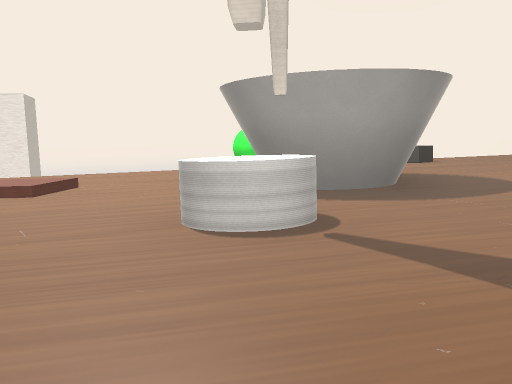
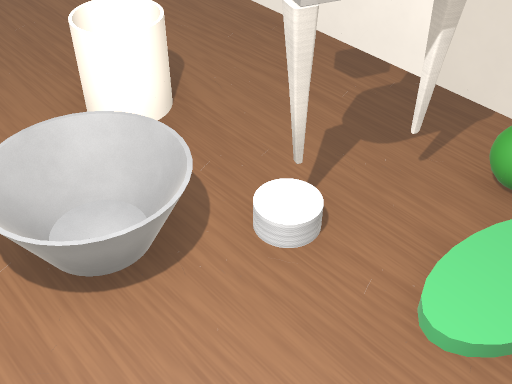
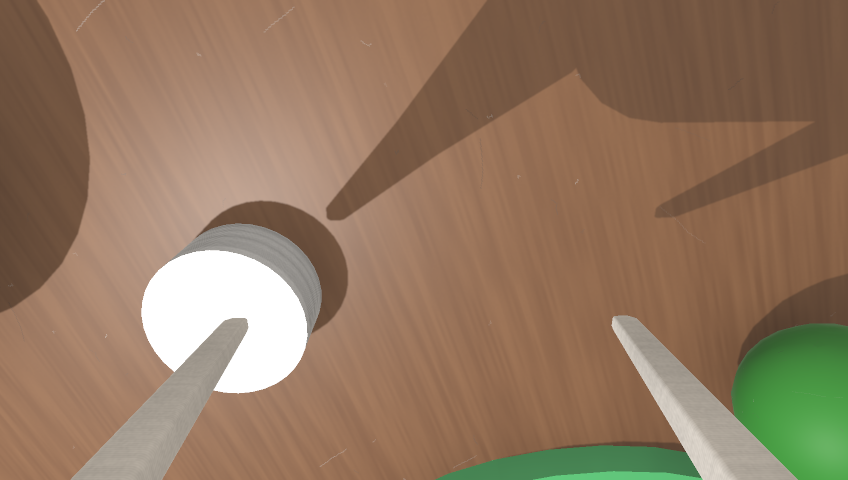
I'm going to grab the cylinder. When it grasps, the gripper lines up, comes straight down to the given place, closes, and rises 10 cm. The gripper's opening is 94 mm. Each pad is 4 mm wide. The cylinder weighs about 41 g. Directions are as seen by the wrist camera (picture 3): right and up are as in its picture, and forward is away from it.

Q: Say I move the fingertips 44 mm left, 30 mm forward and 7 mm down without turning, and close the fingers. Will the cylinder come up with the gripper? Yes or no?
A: Yes

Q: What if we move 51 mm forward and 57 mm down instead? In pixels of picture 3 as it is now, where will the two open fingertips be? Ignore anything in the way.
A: (296, 459) and (559, 458)

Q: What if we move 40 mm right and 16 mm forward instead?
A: (403, 314) and (729, 312)
